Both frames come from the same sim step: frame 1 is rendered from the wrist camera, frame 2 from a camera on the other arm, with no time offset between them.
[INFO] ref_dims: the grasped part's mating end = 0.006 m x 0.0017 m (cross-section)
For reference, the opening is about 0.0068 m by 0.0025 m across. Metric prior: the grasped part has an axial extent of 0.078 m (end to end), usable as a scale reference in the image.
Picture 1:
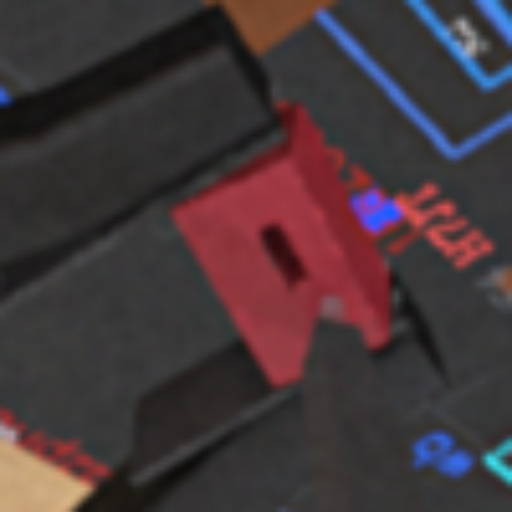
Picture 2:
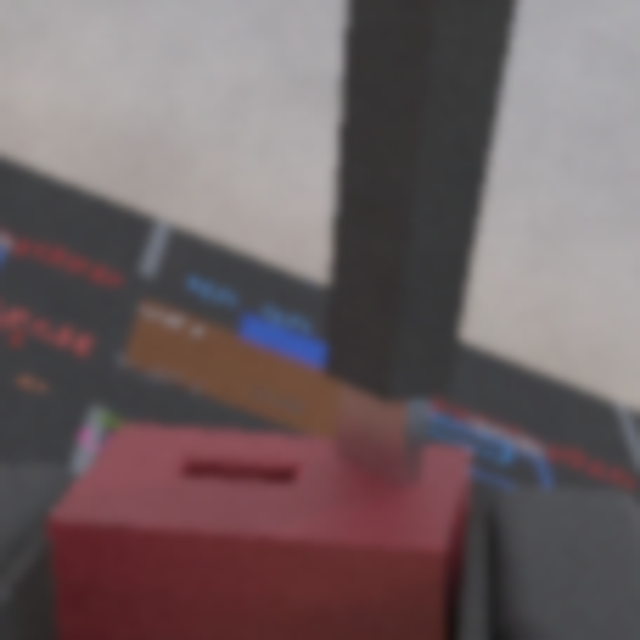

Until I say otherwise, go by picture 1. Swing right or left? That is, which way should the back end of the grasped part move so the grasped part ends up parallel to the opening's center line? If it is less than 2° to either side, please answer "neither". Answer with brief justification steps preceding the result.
Tip at (325, 321)
20 mm back along its center line: (349, 430)
If it were straight, that would be at (314, 427)
The difference has a component of 34.4 px right
At about 11.11 px/mm, that's 34.4 / 11.11 = 3.1 mm
Its back end leans asin(3.1 / 20) = 9° that way, so its tip points left
=> Left
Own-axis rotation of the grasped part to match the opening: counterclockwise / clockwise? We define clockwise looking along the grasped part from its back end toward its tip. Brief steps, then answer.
Across its tip, its midline runs from (317, 319) to (333, 322)
Matched to the opening, that would run from (317, 325) to (332, 317)
So it's rolled about 42° clockwise
=> Counterclockwise
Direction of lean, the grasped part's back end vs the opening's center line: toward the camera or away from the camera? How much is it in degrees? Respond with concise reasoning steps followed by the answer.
Tip at (325, 321)
20 mm back along its center line: (349, 430)
If it were straight, that would be at (314, 427)
The difference has a component of 0.2 px toward the camera
At about 9.34 px/mm, that's 0.2 / 9.34 = 0.0 mm
Its back end leans asin(0.0 / 20) = 0° that way
=> 0°
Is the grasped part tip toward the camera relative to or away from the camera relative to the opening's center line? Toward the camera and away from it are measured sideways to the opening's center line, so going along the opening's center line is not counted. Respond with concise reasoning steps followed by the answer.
Picture 1: tip at (325, 321), opening at (283, 256)
Picture 2: tip at (376, 469), opening at (238, 469)
Let g be the gap along the axis, d the offset away from picture 1's camera, and s the offset to the right in picture 1
s ≈ 5.0 mm
In picture 1 it looks 5.7 mm out along the axis: 0.44 g + 0.9 d - 0.03 s = 5.7
In picture 2 it looks -0.3 mm out along the axis: 0.9 g - 0.32 d + 0.29 s = -0.3
Solving: g = 0.3 mm, d = 6.3 mm
=> Away
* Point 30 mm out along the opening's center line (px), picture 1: (257, 418)
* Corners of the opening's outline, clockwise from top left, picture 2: (187, 456), (299, 464), (290, 482), (175, 474)
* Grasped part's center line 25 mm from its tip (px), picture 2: (426, 41)
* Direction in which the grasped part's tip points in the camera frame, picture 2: [-0.12, 0.97, 0.22]
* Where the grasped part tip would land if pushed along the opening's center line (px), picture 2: (376, 474)
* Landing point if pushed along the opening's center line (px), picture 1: (325, 319)
